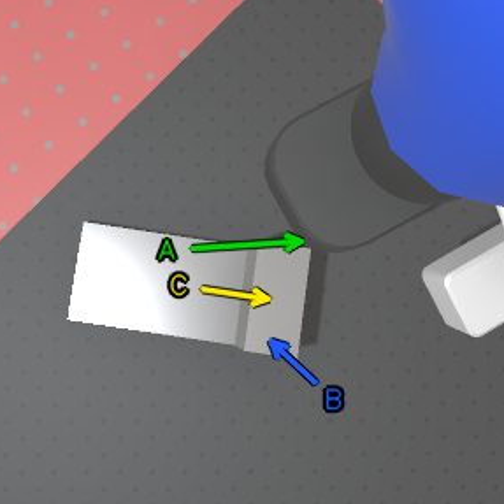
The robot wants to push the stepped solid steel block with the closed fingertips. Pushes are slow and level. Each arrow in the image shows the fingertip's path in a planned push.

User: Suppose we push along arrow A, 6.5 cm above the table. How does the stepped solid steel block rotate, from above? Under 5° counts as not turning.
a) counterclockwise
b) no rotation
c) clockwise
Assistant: c
